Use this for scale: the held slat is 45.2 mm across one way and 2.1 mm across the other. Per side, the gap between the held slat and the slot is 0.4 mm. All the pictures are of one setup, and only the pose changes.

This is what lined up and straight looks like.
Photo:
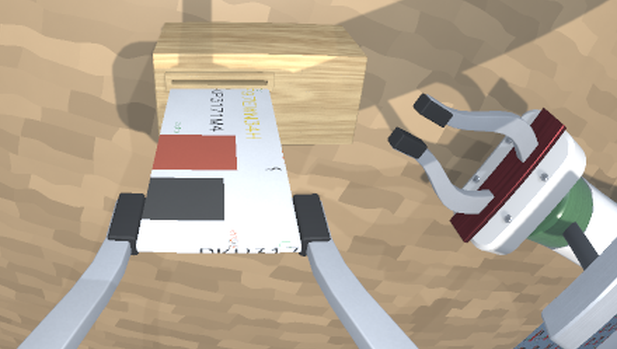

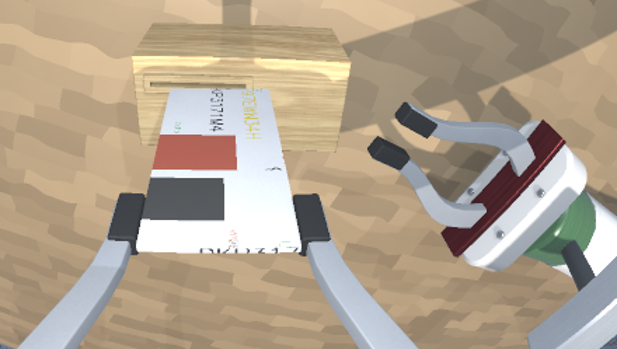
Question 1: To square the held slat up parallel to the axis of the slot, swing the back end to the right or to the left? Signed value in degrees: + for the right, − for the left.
-3

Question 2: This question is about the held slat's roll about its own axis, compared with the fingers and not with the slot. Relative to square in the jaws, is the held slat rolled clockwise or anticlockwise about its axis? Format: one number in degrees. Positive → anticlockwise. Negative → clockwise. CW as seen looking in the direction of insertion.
0
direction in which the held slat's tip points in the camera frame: [0.00, -0.51, 0.86]

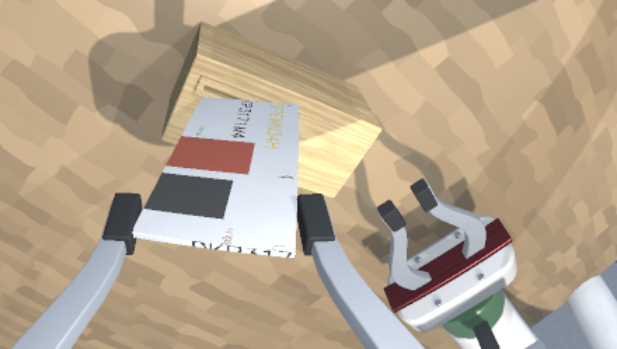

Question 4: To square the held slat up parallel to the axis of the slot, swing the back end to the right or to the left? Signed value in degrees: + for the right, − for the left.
9

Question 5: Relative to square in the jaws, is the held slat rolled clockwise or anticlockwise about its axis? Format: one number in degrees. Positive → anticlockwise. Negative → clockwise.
0
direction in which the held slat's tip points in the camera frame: [0.17, -0.44, 0.88]

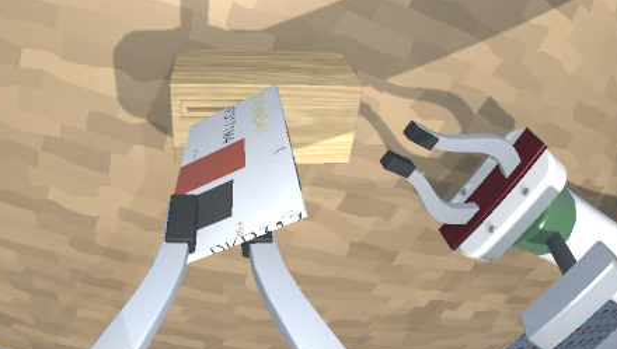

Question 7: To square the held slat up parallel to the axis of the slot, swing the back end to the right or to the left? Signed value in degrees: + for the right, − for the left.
2

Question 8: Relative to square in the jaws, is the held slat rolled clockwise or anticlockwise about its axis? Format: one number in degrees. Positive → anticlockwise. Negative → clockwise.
29
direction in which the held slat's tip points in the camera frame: [0.04, -0.41, 0.91]

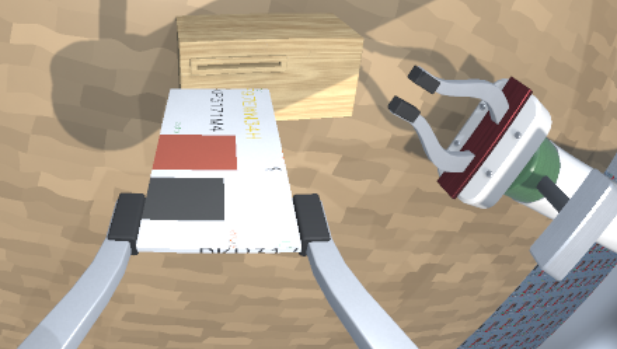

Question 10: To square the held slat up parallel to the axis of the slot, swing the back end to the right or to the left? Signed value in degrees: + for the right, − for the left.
7

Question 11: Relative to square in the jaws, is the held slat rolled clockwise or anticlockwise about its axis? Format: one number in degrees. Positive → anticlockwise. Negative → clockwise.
0
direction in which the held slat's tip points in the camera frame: [0.00, -0.51, 0.86]

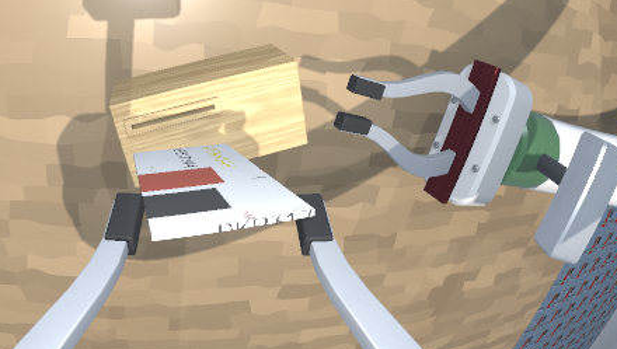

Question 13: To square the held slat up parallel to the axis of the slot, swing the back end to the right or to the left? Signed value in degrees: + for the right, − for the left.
-6

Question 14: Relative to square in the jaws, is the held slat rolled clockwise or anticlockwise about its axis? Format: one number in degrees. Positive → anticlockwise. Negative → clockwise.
3
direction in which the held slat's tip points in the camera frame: [-0.25, -0.14, 0.96]

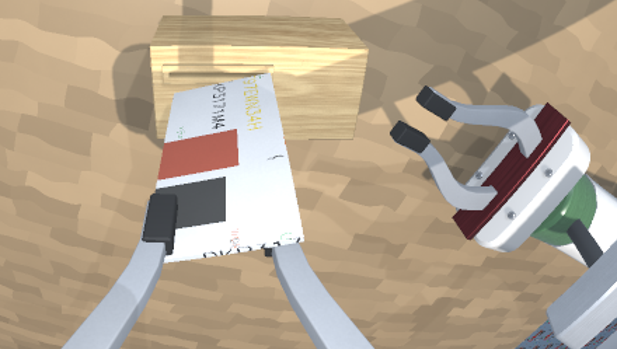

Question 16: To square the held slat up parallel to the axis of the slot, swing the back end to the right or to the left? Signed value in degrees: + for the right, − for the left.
0

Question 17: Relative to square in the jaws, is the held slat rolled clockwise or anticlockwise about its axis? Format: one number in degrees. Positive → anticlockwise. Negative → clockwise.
14
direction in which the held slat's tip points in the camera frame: [0.00, -0.54, 0.84]

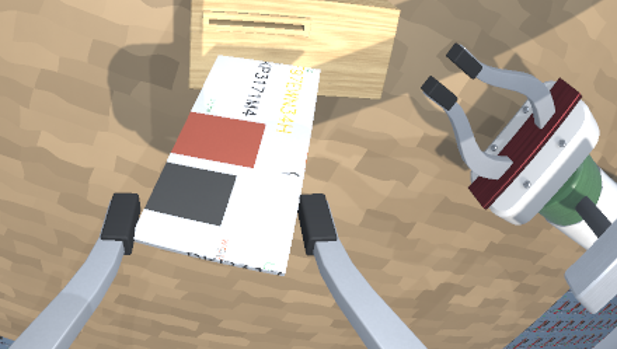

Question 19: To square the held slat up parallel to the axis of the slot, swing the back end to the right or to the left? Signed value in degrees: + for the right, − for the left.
18

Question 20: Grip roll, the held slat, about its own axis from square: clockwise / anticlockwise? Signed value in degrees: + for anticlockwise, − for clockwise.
2
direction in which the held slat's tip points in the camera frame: [0.26, -0.65, 0.71]
